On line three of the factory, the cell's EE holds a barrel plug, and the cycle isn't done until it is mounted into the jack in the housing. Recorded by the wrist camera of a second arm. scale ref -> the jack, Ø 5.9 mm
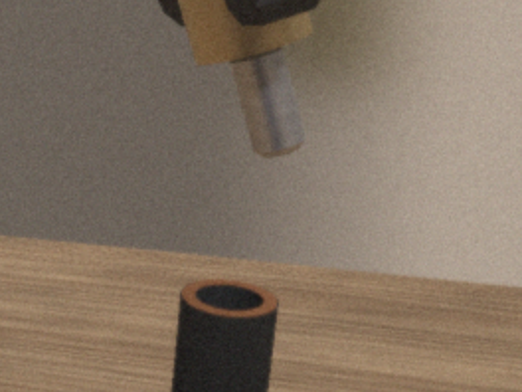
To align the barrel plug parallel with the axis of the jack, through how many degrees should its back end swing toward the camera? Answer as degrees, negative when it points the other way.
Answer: 2
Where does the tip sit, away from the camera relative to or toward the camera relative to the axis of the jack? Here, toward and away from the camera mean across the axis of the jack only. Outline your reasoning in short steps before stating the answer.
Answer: Tip at (281, 151), jack at (229, 297)
Gap along the axis ≈ 7.4 mm
Pushed straight in, it lands at (273, 220)
Its miss has a component of 80.9 px away from the camera
Scale that way ≈ 3.61 px/mm
Offset = 80.9 / 3.61 = 22.4 mm
Answer: away
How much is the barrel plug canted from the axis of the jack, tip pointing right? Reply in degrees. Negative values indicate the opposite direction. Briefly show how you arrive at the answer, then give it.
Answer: Tip at (281, 151)
10 mm back along its center line: (256, 56)
If it were straight, that would be at (292, 54)
The difference has a component of 36.1 px left
At about 10.18 px/mm, that's 36.1 / 10.18 = 3.5 mm
Its back end leans asin(3.5 / 10) = 20° that way, so its tip points right
Answer: 20
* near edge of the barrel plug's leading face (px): (281, 156)
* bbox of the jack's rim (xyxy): [195, 284, 263, 311]
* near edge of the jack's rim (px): (227, 310)
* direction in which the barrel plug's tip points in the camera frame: [0.28, 0.94, 0.20]
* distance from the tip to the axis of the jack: 22.7 mm
